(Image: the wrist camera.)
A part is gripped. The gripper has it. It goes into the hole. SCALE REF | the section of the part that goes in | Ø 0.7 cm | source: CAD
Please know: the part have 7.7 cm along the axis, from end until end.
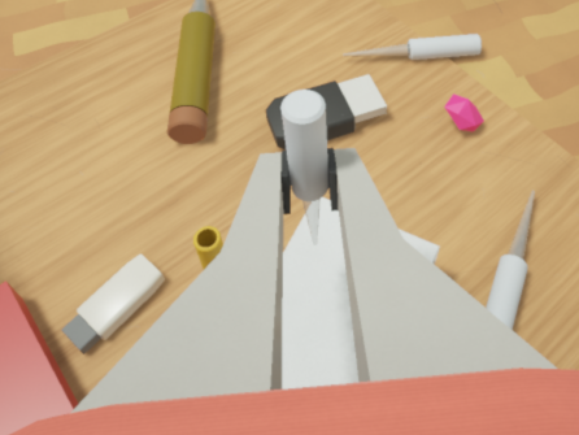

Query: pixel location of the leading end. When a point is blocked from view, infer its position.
(315, 243)

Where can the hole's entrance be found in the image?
(206, 238)

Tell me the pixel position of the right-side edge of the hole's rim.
(217, 235)

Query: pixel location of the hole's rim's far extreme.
(205, 229)

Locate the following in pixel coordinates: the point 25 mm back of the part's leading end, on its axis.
(311, 207)

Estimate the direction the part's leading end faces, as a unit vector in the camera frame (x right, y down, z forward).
[0.01, 0.69, 0.73]

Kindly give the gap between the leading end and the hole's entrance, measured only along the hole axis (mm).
3.2

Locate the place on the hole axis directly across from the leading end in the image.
(205, 233)

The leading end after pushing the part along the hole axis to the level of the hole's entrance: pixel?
(315, 247)

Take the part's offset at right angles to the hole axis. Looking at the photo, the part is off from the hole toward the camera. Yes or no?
Yes

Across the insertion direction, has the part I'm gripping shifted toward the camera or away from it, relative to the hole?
It has shifted toward the camera.

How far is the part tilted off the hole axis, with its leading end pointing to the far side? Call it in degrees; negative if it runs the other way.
-2

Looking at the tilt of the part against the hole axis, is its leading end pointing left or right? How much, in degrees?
1° right

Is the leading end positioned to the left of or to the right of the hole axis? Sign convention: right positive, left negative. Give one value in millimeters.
37.0
